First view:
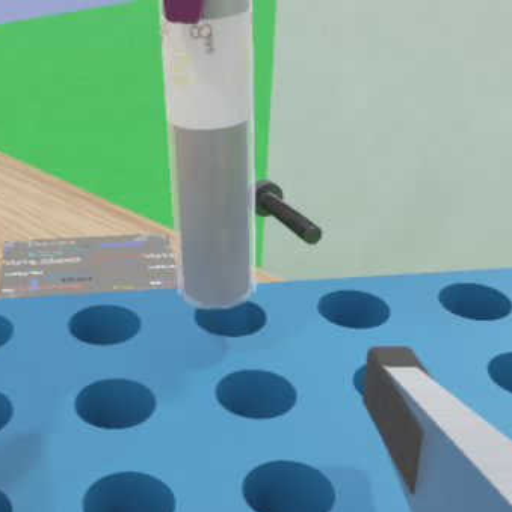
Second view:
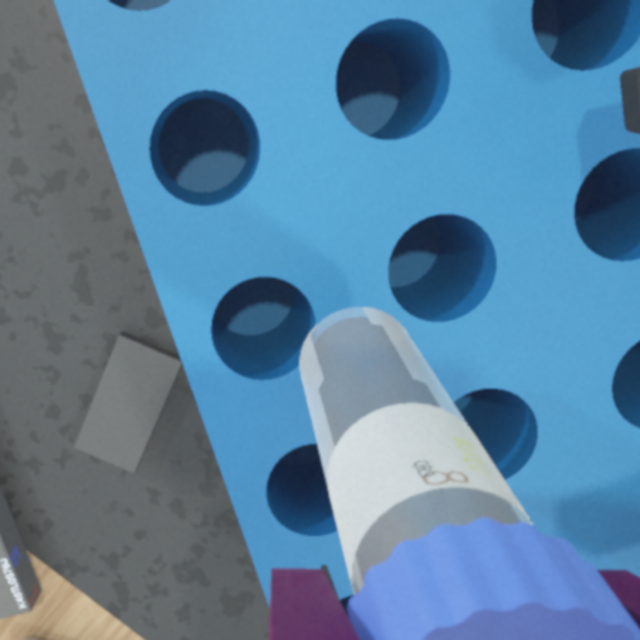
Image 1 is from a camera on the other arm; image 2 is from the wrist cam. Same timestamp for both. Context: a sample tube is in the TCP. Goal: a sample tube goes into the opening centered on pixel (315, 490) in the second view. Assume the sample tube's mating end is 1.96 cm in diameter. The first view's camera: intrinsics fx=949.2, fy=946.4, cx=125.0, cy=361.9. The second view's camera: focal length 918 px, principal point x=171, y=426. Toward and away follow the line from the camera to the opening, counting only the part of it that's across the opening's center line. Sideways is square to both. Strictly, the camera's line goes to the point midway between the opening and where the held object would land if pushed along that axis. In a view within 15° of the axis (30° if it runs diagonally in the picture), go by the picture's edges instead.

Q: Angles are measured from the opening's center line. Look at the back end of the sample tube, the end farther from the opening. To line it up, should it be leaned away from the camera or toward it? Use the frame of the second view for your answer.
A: Toward it
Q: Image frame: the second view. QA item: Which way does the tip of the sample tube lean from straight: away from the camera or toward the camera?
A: The tip leans 3.7° toward the camera.
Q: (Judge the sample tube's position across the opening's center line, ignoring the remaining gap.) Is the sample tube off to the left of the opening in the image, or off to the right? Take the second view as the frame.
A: It's off to the right.
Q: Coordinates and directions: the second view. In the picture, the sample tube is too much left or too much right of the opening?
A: Too much right
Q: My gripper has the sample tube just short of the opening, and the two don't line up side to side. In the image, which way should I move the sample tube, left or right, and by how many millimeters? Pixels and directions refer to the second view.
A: Left, 16.7 mm
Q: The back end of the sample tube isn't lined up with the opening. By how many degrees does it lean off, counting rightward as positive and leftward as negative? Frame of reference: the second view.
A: -3.3°
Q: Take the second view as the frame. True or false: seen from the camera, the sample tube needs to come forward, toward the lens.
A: False
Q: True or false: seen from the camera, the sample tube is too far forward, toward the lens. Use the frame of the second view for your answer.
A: True
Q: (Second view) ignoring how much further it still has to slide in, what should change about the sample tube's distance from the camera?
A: make it farther
